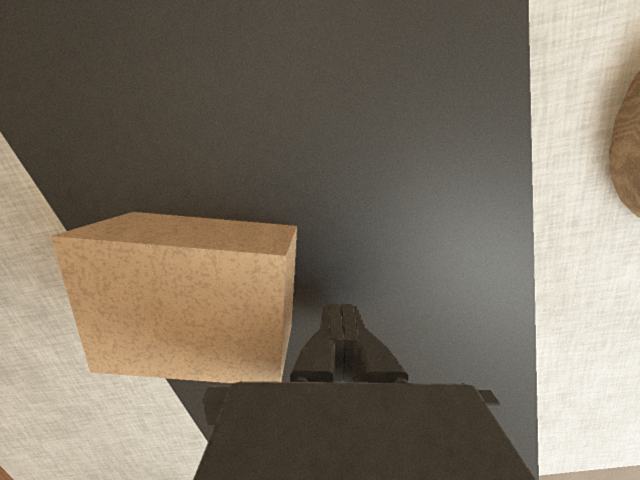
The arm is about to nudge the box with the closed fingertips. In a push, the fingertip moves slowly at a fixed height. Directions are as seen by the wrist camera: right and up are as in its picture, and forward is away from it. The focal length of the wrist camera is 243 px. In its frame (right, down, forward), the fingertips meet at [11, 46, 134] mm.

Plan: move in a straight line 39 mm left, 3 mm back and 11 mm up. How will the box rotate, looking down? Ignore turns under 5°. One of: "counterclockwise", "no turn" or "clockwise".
no turn

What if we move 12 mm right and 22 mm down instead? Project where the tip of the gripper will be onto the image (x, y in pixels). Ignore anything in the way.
[360, 362]
